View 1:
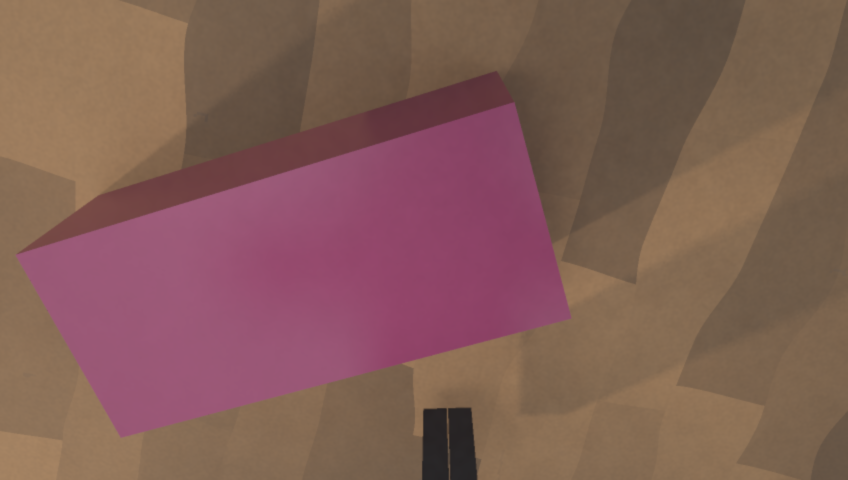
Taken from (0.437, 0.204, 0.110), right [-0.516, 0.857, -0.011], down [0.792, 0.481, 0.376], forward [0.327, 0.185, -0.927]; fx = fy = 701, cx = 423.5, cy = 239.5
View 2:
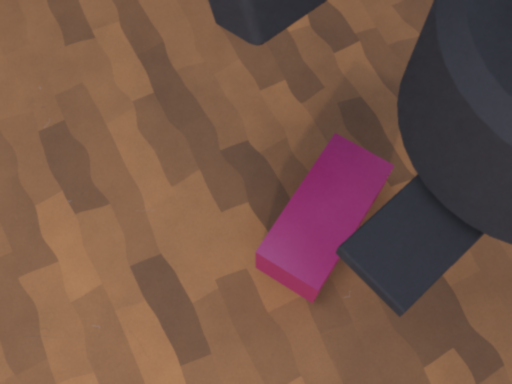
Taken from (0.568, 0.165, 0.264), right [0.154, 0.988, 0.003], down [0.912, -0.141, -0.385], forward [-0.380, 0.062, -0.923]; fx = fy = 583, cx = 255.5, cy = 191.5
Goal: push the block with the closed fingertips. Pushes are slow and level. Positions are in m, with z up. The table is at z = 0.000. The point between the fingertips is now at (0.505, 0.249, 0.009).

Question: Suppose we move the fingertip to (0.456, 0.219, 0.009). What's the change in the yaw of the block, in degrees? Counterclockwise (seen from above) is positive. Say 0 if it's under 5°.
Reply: 45
